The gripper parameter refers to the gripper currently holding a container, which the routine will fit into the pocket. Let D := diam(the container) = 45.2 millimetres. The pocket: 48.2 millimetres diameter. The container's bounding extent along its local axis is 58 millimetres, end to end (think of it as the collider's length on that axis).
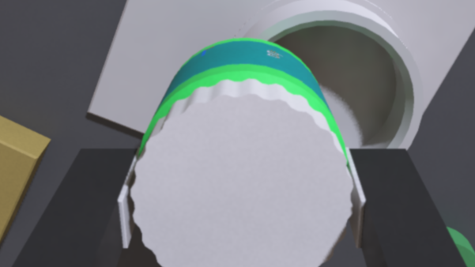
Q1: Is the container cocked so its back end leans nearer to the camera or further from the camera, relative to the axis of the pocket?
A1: Nearer
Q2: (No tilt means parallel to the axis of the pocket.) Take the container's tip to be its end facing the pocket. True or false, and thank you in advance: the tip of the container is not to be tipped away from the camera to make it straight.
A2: True
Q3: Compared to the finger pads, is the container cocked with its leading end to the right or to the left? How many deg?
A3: 0°
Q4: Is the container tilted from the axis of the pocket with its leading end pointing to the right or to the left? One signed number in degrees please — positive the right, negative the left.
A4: -1
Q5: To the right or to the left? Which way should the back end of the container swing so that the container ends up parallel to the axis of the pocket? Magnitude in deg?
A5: Left, 1°
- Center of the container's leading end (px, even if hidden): (244, 116)
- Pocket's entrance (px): (323, 109)
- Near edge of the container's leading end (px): (234, 44)
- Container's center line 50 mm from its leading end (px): (242, 185)
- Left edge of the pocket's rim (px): (240, 119)
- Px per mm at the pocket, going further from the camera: 3.2
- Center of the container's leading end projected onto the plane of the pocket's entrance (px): (244, 111)
